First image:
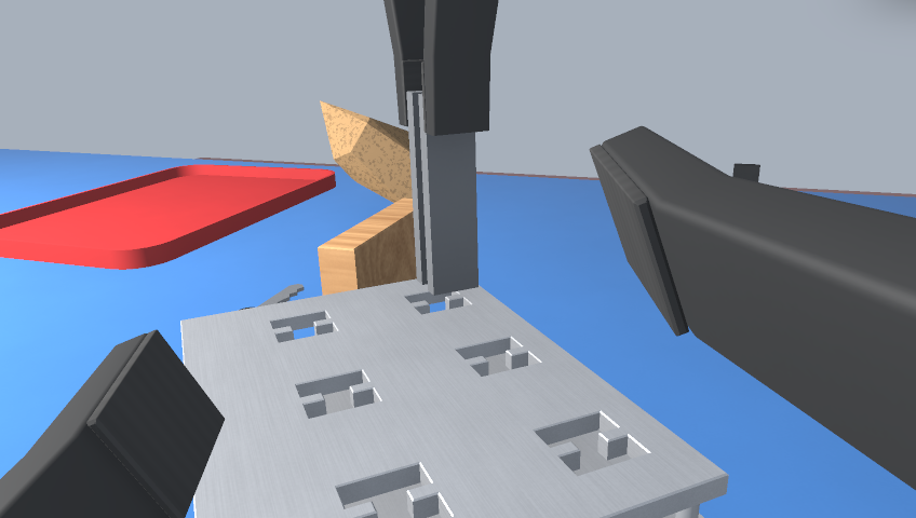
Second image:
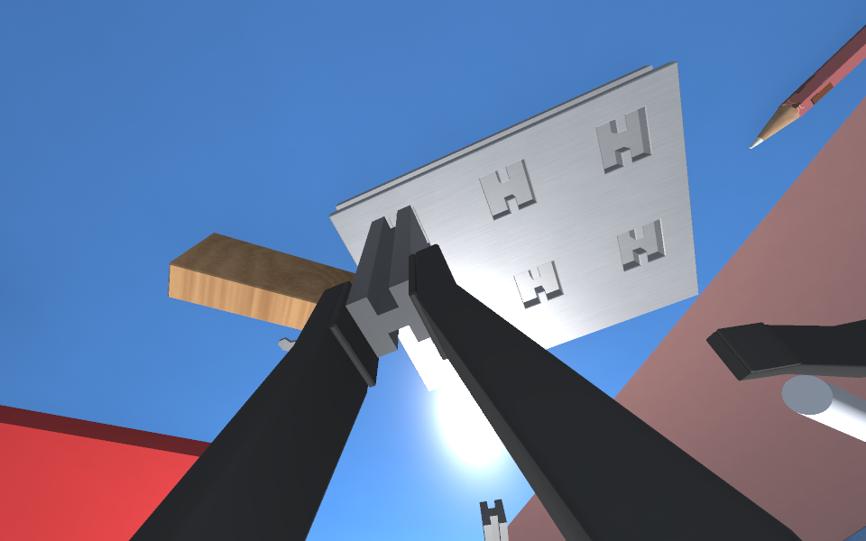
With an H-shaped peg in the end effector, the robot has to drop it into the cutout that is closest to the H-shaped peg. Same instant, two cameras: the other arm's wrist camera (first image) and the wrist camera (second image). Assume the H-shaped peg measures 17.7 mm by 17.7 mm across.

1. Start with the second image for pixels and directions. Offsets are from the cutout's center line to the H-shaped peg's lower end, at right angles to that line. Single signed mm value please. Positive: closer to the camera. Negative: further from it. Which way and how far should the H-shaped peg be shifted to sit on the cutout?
-3.8
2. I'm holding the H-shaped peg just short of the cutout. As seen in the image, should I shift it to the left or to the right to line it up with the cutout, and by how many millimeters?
To the right, 1.0 mm
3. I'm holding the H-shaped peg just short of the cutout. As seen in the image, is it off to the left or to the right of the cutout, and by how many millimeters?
To the left, 1.0 mm
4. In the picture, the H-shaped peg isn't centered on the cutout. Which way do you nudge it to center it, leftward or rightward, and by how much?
Rightward, 1.0 mm
